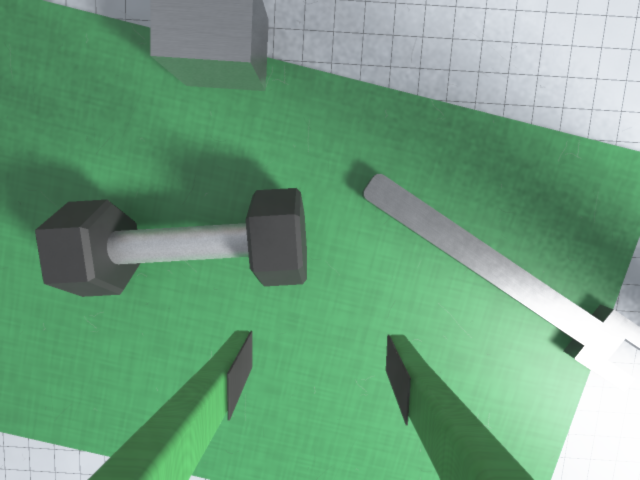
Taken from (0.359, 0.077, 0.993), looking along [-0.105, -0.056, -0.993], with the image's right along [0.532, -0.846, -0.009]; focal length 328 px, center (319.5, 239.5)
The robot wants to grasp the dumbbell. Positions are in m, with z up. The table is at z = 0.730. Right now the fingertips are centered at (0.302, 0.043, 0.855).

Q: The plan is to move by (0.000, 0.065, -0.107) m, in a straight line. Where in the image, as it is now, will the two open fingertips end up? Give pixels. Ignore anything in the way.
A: (209, 240) and (287, 242)

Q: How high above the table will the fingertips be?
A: 0.017 m

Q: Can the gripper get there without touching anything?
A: No.
